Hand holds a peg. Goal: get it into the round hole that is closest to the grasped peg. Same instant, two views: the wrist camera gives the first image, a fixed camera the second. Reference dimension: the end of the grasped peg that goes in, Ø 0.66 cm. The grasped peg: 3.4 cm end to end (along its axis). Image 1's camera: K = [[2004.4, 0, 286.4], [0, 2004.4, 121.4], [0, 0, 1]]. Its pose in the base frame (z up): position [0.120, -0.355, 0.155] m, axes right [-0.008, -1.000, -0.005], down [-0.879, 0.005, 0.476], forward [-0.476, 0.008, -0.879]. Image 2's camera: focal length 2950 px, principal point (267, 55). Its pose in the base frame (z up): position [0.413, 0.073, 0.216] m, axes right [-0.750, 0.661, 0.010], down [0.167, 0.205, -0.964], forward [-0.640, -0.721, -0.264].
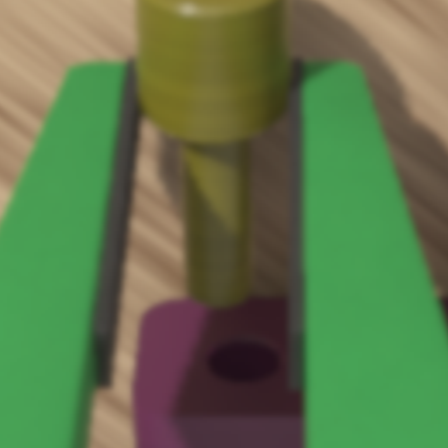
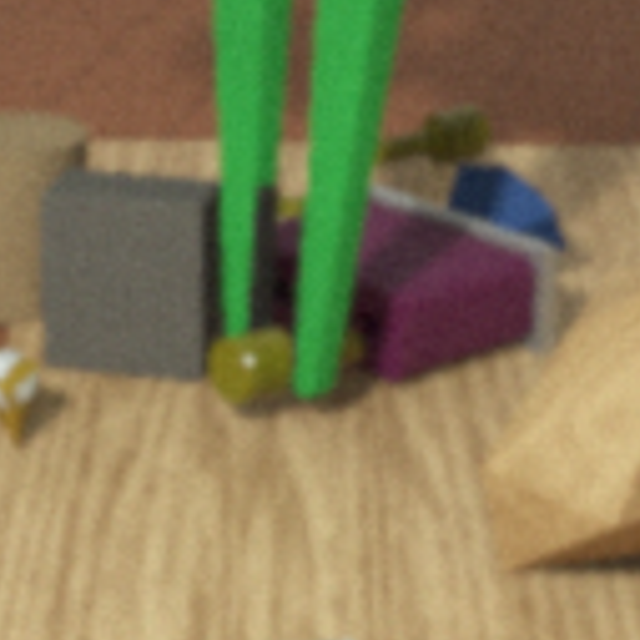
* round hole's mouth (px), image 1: (244, 359)
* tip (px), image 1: (218, 285)
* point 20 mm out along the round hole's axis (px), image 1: (240, 179)
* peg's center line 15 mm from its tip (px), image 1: (215, 154)
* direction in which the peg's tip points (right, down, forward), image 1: [0.00, 0.84, 0.54]
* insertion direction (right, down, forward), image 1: [0.01, 0.88, 0.48]
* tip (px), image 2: (352, 345)
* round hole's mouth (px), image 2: (369, 325)
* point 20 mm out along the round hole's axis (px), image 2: (298, 347)
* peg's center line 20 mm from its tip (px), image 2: (280, 361)
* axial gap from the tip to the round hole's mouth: 7.1 mm
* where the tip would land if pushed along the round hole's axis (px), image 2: (376, 337)
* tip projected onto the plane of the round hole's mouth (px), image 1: (220, 346)
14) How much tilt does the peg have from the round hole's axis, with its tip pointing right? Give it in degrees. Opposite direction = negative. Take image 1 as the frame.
0
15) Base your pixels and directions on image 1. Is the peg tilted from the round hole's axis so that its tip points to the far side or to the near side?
far side
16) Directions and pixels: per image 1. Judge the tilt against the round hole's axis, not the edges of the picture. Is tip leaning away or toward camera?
away
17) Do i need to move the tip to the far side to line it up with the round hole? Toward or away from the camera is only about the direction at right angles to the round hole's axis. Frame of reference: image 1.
no
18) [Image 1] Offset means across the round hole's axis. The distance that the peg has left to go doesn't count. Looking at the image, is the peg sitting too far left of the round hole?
Yes
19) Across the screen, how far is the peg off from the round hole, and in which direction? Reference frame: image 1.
2.3 mm to the left
